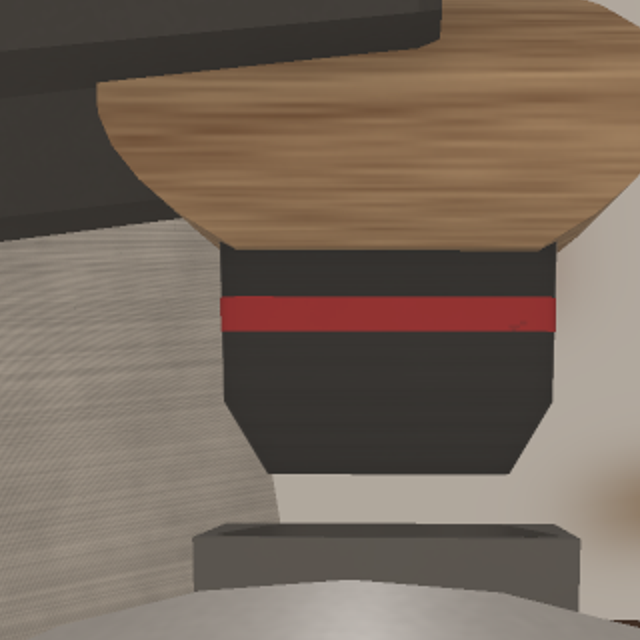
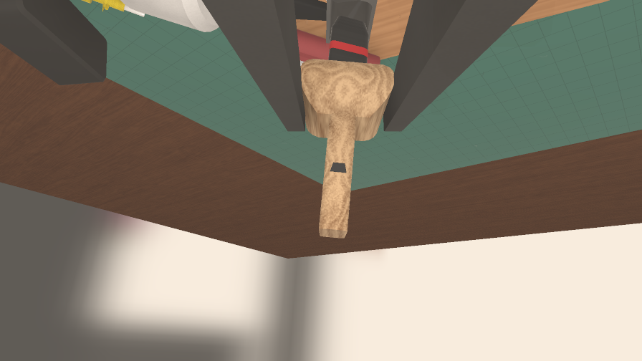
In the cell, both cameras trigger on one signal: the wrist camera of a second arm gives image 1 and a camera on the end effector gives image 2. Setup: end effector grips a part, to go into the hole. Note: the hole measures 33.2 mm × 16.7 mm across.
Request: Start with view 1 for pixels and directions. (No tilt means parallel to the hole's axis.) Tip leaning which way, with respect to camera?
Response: Away from the camera.
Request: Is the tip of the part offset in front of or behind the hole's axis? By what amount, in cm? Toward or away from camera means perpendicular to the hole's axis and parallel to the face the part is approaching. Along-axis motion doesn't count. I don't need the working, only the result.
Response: behind, 0.06 cm
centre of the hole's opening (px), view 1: x=388, y=530
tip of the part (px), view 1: x=388, y=471
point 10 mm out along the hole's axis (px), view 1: x=388, y=430
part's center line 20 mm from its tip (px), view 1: x=388, y=266
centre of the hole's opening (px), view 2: x=349, y=21
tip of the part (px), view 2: x=350, y=33
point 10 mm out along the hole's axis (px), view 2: x=348, y=42
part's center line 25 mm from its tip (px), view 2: x=345, y=88
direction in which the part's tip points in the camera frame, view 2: [0.09, -0.97, 0.21]
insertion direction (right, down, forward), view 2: [0.06, -0.97, 0.21]
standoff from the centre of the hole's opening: 0.59 cm
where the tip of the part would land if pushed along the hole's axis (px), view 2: x=350, y=21
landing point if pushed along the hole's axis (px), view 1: x=388, y=529
